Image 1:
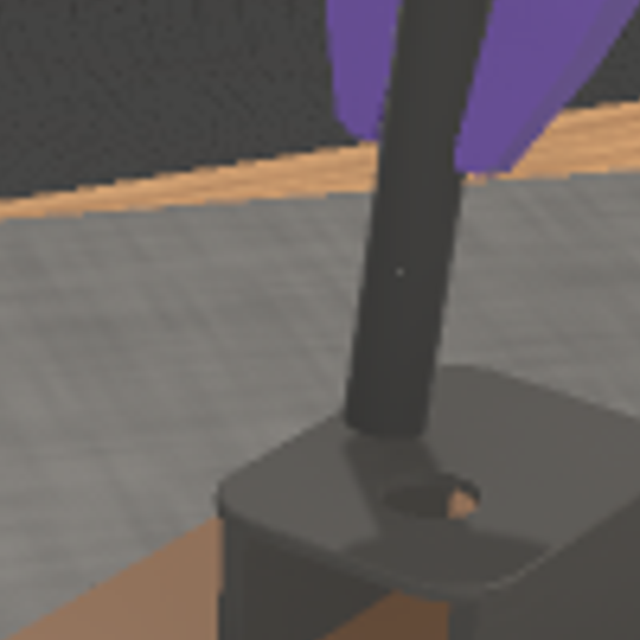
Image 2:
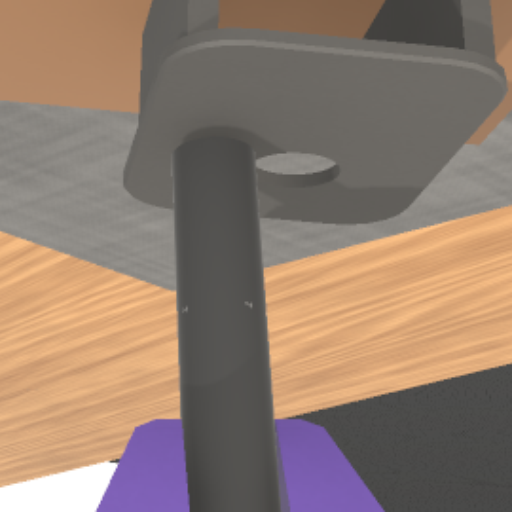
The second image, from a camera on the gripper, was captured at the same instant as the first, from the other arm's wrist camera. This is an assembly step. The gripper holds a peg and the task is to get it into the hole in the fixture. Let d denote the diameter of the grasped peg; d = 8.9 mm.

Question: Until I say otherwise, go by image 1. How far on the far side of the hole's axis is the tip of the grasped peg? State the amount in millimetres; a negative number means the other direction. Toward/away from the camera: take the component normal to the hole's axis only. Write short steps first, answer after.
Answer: Image 1: leading end at [384, 421], hole at [430, 494]
Image 2: leading end at [213, 156], hole at [293, 170]
Let g be the gap along the axis, d the offset away from image 1's camera, and s the offset to the right in image 1
s ≈ -4.9 mm
In image 1 it looks 7.2 mm out along the axis: 0.89 g + 0.45 d = 7.2
In image 2 it looks -1.5 mm out along the axis: 0.93 g - 0.36 d - 0.13 s = -1.5
Solving: g = 2.2 mm, d = 11.6 mm
Final answer: 11.6
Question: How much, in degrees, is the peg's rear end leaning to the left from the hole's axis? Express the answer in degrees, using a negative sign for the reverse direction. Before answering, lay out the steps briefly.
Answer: Leading end at [384, 421]
30 mm back along its center line: [425, 143]
If it were straight, that would be at [399, 145]
The difference has a component of 25.8 px to the right
At about 10.21 px/mm, that's 25.8 / 10.21 = 2.5 mm
Its rear end leans asin(2.5 / 30) = 5° that way, so its leading end points to the left
Final answer: -5
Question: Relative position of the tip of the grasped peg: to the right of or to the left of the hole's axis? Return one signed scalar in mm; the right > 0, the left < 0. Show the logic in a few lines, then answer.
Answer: Leading end at [384, 421], hole at [430, 494]
Gap along the axis ≈ 2.2 mm
Pushed straight in, it lands at [383, 440]
Its miss has a component of 49.0 px to the left
Scale that way ≈ 9.93 px/mm
Offset = 49.0 / 9.93 = 4.9 mm
Final answer: -4.9
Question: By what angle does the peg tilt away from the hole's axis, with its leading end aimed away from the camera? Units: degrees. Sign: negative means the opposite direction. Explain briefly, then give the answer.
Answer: If it were straight, the peg would be seen about 64° from end-on
It's seen about 67° from end-on
Its rear end leans 67 - 64 = 3° further from the camera, so its leading end points nearer to the camera
Final answer: -3
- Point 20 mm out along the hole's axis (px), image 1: [440, 310]
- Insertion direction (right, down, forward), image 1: [-0.06, 0.88, 0.47]
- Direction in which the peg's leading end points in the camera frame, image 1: [-0.15, 0.89, 0.43]
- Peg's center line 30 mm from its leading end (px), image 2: [228, 439]
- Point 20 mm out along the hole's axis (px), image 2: [297, 347]
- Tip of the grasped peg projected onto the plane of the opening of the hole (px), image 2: [213, 137]
